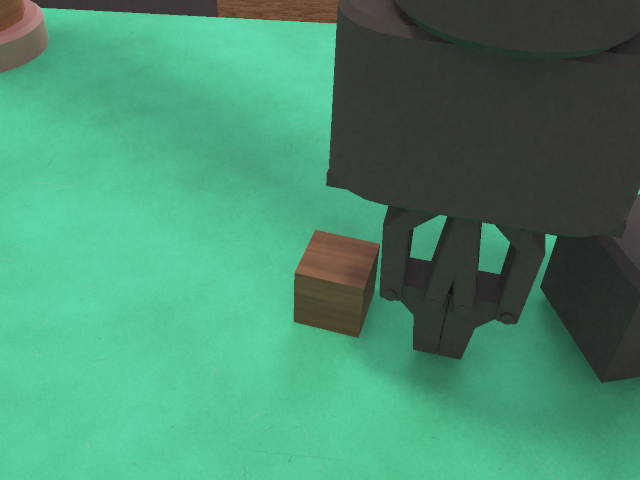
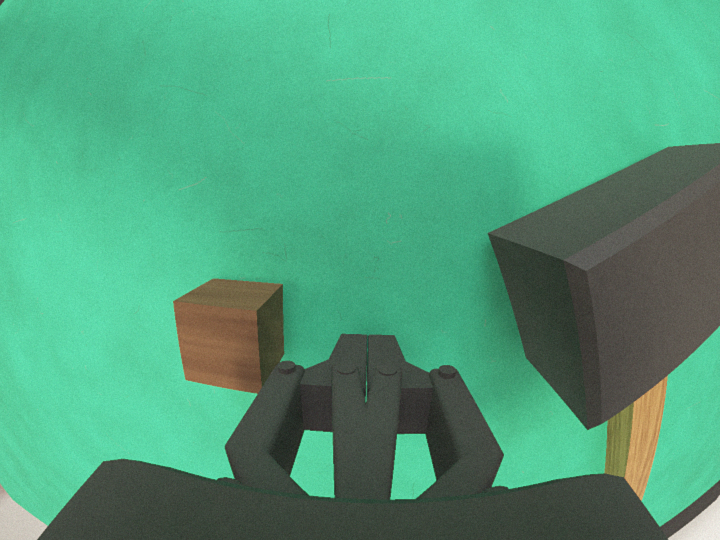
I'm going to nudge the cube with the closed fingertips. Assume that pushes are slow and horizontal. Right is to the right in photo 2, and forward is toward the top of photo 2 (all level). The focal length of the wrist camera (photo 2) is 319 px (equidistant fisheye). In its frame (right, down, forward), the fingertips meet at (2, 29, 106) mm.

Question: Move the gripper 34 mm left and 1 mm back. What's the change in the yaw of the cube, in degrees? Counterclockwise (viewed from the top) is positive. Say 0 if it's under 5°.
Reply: -34

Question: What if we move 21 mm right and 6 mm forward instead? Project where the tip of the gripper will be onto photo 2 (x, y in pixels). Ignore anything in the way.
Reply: (428, 339)
